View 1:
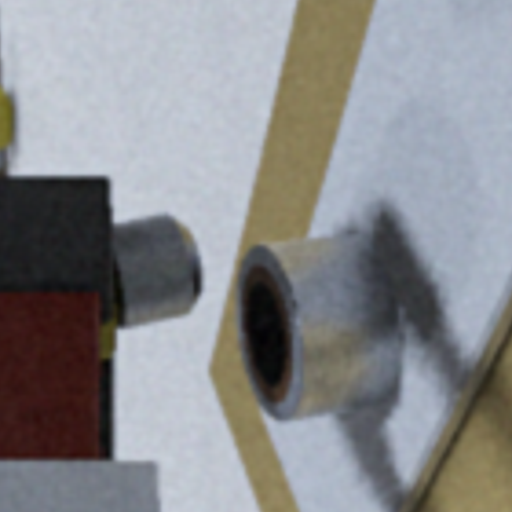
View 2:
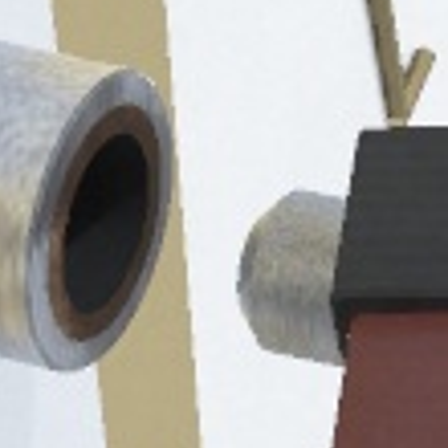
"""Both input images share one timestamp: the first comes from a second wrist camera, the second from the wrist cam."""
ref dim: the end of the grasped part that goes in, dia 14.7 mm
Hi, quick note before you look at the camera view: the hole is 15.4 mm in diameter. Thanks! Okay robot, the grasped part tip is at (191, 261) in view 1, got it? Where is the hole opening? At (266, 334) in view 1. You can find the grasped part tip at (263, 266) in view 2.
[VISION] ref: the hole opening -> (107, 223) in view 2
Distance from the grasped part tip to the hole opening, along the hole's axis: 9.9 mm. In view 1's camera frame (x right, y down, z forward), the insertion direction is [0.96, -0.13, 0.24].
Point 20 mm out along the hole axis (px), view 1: (131, 354)
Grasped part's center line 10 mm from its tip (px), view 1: (122, 275)
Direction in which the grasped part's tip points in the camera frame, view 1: [0.96, -0.21, 0.20]
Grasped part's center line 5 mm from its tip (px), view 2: (316, 276)
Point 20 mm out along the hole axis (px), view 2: (334, 277)
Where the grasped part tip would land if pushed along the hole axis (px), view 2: (159, 241)
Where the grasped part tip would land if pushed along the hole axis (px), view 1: (257, 252)

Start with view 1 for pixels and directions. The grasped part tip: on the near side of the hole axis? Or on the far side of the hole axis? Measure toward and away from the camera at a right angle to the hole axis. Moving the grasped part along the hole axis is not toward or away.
Near side

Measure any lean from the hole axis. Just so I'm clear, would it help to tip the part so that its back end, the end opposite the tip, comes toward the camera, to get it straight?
Yes

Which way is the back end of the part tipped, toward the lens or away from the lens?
Away from the lens

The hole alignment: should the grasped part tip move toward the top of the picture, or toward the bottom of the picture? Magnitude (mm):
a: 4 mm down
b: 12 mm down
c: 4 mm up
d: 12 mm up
b

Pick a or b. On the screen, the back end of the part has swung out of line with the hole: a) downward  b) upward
a

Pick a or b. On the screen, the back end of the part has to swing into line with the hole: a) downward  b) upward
b

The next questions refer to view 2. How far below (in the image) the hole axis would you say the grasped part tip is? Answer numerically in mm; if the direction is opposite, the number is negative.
1
